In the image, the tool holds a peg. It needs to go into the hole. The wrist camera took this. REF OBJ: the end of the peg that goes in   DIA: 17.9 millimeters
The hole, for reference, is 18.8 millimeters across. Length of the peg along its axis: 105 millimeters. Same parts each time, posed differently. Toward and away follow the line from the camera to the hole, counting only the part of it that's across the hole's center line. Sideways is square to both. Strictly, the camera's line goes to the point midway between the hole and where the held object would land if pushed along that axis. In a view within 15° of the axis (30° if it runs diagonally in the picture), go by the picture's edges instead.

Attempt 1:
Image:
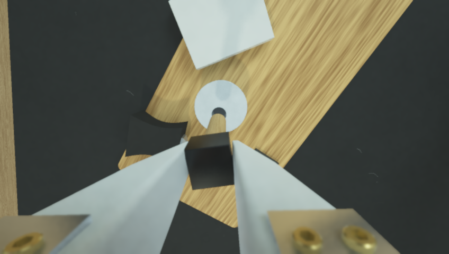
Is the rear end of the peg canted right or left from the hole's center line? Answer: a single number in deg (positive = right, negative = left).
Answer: 0
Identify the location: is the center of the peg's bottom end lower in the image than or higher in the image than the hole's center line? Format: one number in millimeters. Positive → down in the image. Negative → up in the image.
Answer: 2
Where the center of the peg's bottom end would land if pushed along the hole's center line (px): (218, 116)
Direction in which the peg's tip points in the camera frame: [0.00, -0.29, 0.96]

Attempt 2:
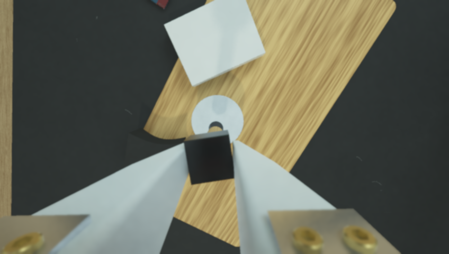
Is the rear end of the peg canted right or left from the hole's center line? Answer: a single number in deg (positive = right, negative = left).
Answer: 1
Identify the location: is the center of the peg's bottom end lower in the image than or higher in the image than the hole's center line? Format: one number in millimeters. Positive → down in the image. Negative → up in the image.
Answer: 2
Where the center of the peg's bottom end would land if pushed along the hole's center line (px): (216, 129)
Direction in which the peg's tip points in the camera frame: [-0.03, -0.11, 0.99]

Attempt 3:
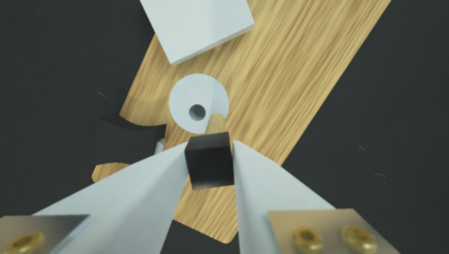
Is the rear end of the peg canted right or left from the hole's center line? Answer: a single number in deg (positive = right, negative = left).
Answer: 1
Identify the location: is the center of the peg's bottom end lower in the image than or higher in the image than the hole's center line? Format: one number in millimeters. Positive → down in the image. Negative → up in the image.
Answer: 9
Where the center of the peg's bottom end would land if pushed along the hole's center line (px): (217, 120)
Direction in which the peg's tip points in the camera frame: [-0.01, -0.30, 0.96]

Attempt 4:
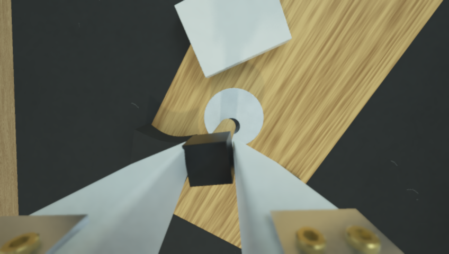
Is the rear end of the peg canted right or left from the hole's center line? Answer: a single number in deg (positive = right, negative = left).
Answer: -4
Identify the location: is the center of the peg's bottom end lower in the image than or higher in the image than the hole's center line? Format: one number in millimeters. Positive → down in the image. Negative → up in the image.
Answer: 0
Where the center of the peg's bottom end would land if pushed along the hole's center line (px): (227, 126)
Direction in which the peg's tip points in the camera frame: [0.11, -0.22, 0.97]

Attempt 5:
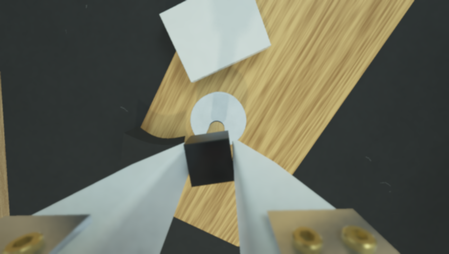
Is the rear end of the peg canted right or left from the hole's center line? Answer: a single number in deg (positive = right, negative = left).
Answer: 1
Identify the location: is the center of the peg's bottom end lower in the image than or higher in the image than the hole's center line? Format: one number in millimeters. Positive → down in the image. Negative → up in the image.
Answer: -2
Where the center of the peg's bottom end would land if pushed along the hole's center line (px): (217, 127)
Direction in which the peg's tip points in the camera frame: [-0.02, -0.18, 0.98]

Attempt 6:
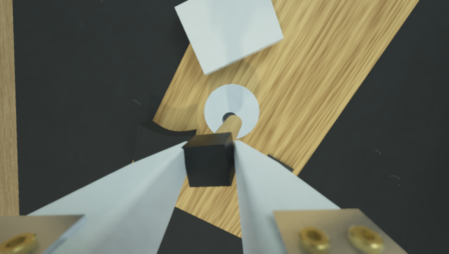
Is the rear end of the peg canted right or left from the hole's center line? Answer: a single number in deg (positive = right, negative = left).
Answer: -11
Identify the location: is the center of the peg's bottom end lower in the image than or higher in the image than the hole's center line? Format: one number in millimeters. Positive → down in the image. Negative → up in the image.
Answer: 0
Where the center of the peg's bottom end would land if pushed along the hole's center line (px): (233, 120)
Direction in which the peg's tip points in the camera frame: [0.19, -0.27, 0.95]

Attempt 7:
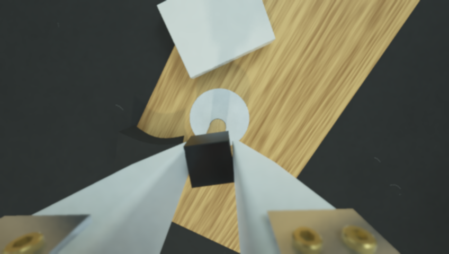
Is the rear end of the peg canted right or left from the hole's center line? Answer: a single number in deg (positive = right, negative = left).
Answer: 0
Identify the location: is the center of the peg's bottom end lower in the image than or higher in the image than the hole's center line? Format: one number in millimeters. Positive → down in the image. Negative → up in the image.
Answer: 0
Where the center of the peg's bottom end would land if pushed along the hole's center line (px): (217, 126)
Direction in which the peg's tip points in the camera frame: [0.00, -0.21, 0.98]

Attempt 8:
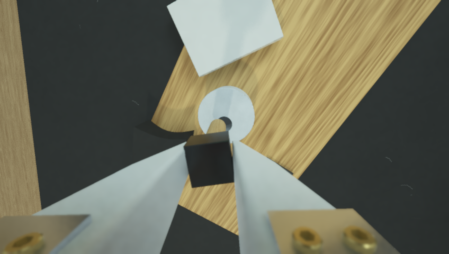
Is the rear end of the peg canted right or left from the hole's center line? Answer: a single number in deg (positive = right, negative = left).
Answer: 3
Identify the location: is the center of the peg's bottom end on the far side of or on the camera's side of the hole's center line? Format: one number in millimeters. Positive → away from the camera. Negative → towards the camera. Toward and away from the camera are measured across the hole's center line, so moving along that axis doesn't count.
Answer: 2
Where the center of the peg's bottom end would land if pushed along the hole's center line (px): (219, 124)
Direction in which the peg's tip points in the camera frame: [0.00, -0.21, 0.98]
